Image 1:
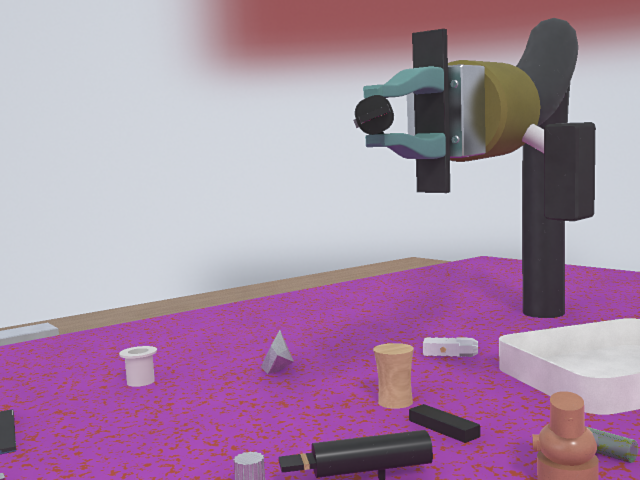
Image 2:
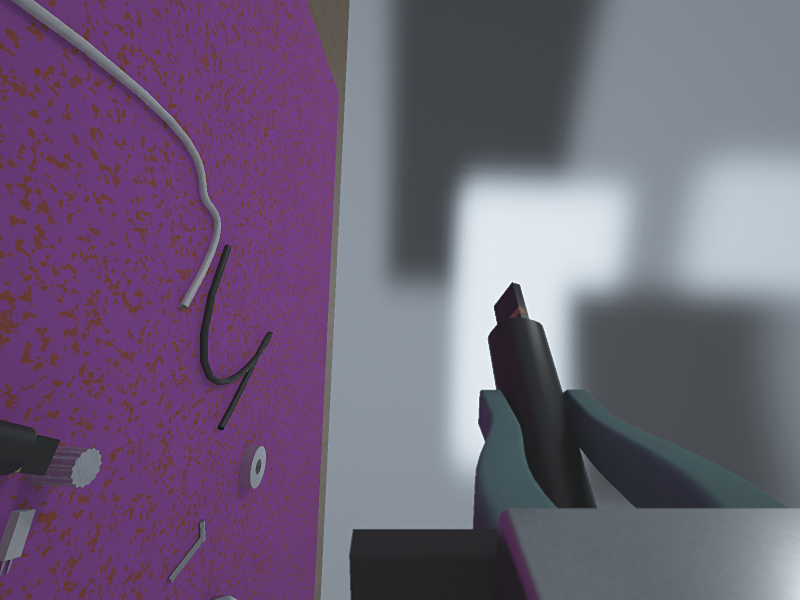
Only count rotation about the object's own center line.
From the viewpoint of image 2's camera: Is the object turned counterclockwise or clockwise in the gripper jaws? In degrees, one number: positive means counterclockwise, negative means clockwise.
-19.0
